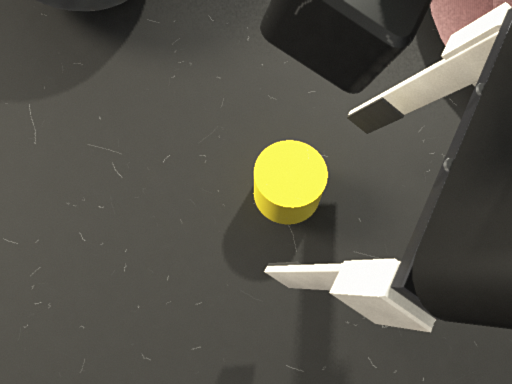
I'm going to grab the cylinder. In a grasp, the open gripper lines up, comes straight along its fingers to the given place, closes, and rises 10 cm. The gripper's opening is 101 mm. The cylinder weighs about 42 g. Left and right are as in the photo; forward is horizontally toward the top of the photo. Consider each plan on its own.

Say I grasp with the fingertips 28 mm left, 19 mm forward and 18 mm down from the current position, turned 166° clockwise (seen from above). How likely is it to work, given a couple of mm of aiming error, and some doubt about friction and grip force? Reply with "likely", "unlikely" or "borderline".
likely

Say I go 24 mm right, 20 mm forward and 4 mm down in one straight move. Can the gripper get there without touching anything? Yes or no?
Yes

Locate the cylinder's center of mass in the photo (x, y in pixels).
[288, 183]

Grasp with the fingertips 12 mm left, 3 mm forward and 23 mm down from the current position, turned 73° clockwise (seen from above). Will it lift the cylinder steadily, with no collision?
Yes

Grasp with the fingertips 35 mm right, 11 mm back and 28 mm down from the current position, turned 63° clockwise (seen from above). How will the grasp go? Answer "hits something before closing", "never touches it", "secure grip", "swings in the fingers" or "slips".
hits something before closing
